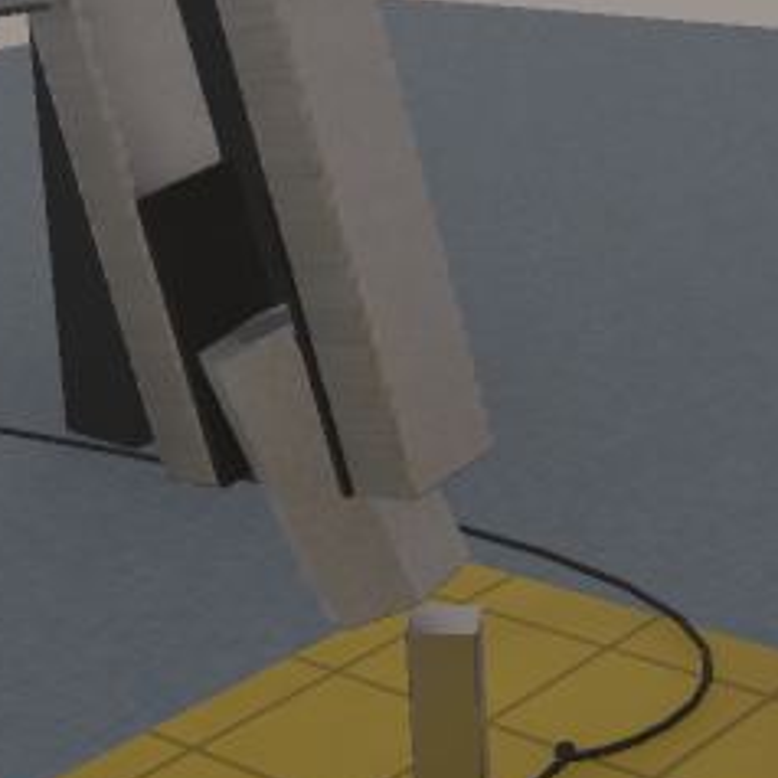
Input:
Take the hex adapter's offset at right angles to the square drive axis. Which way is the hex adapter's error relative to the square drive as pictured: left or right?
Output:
Left
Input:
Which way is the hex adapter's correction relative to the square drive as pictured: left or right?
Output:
Right
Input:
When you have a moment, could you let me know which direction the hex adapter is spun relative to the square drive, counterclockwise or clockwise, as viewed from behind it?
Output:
Counterclockwise
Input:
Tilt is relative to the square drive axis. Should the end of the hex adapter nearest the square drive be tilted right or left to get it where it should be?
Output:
left
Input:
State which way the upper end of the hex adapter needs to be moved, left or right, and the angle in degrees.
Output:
Right, 21 degrees
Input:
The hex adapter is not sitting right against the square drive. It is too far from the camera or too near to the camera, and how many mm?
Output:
Too far from the camera, by 1 mm.
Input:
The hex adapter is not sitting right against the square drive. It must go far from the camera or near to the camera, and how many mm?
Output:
Near to the camera, by 1 mm.
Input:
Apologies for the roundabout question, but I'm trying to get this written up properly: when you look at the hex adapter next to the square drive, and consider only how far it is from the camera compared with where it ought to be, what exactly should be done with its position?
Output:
Move it closer to the camera
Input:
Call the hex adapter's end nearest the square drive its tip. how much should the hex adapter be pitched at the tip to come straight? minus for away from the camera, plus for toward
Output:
-4°
